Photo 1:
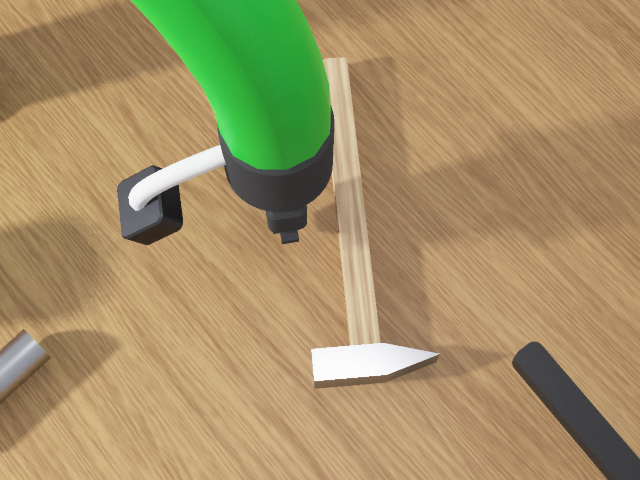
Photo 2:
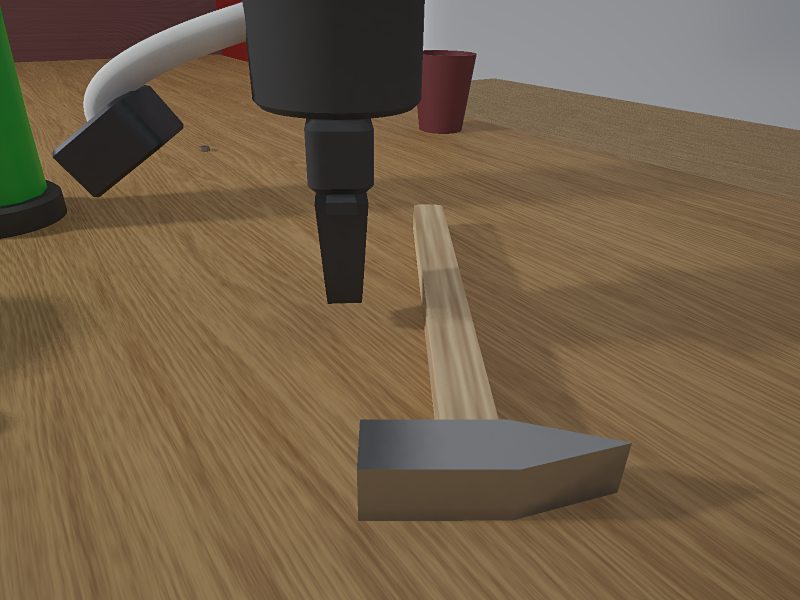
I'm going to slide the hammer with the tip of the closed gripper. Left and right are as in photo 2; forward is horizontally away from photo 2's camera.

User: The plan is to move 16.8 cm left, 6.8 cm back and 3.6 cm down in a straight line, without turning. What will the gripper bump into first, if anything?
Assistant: The table
